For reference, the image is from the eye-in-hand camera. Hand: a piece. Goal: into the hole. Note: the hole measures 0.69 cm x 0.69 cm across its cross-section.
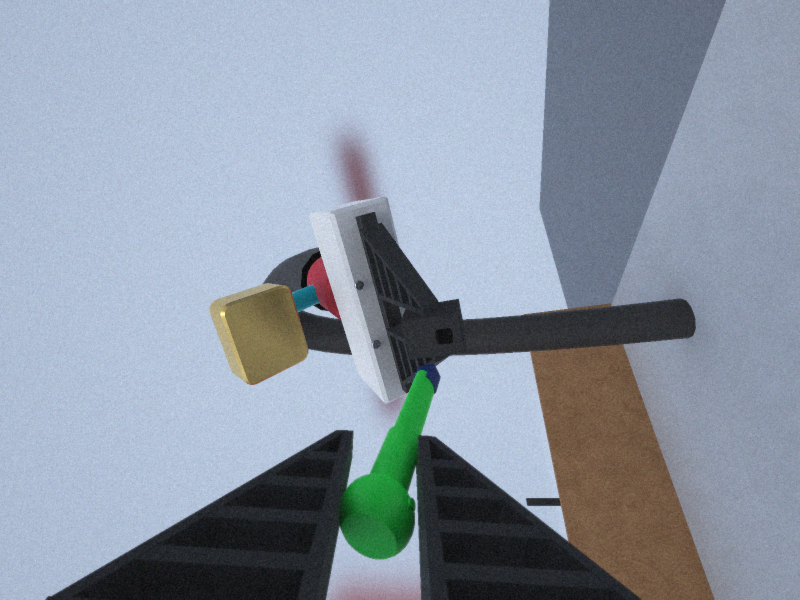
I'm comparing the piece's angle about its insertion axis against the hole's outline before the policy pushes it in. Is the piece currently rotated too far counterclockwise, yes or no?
Yes.

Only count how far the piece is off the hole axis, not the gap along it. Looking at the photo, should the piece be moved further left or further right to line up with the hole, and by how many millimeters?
Further right, 4 mm

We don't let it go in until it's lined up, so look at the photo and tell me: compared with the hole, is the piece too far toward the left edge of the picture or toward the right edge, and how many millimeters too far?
Toward the left edge, 4 mm

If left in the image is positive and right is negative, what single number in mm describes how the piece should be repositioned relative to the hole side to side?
-4 mm

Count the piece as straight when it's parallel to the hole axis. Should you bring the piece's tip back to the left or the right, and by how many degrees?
The left, 6°

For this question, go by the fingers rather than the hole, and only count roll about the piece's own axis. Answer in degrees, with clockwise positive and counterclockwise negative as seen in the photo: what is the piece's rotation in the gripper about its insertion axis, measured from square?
-30°

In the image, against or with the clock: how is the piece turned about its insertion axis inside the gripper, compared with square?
against the clock

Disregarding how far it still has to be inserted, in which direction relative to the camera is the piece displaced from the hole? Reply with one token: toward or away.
away

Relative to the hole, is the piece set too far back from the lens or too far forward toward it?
Too far back from the lens, 1 mm.
